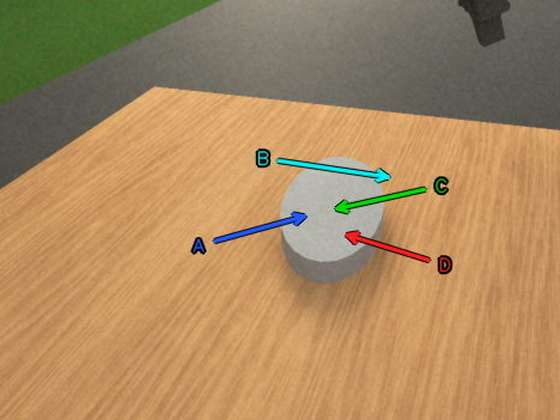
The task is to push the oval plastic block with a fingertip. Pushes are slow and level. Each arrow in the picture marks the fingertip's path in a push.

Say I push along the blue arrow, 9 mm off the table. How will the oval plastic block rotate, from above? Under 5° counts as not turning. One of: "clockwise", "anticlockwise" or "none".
none
